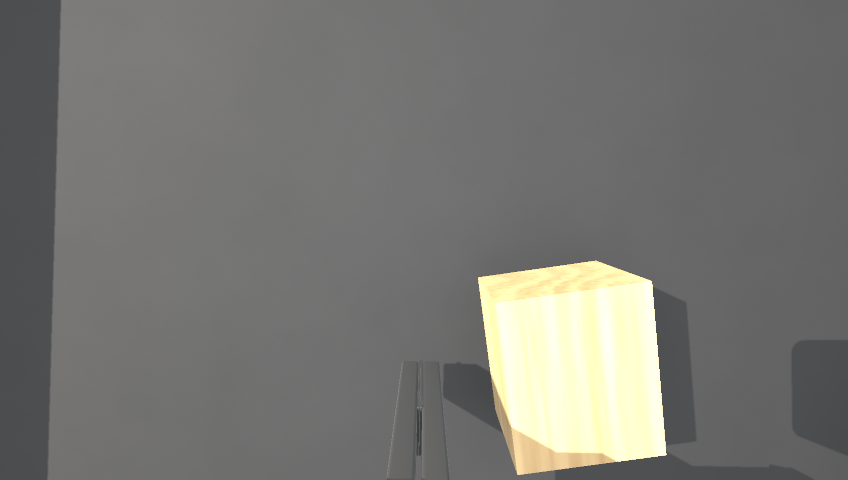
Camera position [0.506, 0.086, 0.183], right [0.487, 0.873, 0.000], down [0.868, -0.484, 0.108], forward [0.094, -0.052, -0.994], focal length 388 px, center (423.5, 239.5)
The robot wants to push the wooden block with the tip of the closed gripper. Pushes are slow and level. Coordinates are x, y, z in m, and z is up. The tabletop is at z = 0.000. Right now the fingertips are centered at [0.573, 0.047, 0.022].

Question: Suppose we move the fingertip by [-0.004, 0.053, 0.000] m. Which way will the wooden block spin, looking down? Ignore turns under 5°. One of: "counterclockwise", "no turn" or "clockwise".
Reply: clockwise

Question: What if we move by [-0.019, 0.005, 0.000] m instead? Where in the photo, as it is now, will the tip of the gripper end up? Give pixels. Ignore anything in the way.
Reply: [408, 337]

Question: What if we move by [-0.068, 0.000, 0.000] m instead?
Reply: [340, 243]

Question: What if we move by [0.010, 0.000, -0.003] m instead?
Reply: [431, 395]

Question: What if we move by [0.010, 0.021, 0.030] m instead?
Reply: [484, 414]

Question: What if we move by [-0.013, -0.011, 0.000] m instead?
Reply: [384, 366]
